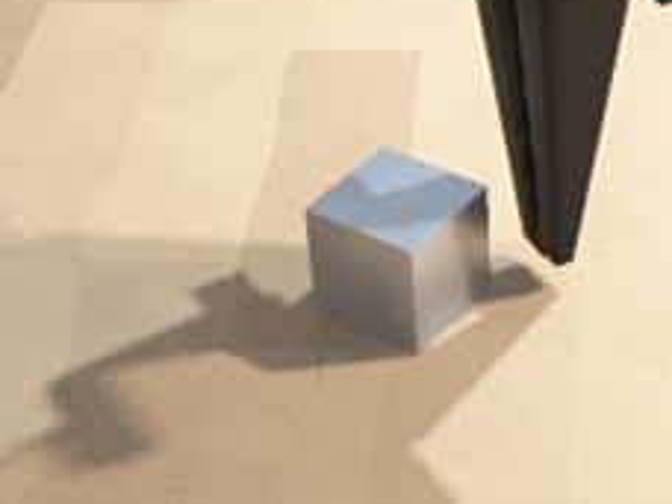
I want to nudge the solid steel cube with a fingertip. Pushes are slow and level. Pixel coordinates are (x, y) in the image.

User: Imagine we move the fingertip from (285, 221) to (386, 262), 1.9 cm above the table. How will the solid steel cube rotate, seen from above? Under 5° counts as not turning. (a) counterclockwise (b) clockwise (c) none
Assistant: a
